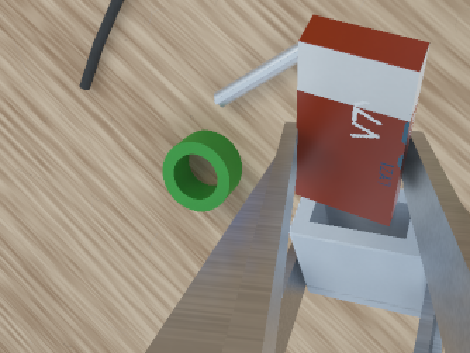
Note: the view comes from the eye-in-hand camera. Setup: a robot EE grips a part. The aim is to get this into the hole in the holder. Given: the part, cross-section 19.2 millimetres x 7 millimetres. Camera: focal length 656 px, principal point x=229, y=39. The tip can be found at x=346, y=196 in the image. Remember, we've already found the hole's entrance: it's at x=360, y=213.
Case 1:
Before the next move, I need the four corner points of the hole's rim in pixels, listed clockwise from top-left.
x=320, y=189, x=413, y=204, x=405, y=239, x=308, y=221
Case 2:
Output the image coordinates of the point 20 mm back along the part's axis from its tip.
x=353, y=132
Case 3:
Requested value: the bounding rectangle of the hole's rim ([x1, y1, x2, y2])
[308, 189, 413, 239]
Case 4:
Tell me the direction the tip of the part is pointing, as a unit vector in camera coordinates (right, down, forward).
[0.05, 0.74, 0.67]
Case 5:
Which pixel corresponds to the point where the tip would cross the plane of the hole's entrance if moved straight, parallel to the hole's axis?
x=355, y=235
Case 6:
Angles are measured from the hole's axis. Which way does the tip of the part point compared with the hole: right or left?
Left
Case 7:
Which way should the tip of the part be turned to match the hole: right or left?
Right
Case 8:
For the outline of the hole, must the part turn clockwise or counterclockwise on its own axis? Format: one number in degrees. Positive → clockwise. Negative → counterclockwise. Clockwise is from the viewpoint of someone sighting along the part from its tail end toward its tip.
-3
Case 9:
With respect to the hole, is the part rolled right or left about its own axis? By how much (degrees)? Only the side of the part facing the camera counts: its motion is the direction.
3° left
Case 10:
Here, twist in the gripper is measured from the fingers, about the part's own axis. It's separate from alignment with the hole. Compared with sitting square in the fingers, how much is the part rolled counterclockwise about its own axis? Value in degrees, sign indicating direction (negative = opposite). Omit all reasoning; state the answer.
-16
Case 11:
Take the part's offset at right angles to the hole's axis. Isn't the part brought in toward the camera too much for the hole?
Yes
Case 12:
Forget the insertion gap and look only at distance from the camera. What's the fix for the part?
Move it away from the camera.
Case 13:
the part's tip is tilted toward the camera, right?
no
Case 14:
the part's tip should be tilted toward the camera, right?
yes
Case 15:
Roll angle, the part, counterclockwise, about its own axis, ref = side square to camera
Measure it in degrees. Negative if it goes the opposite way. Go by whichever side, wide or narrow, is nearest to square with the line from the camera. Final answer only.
-12
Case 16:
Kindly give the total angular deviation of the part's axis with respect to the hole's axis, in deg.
13
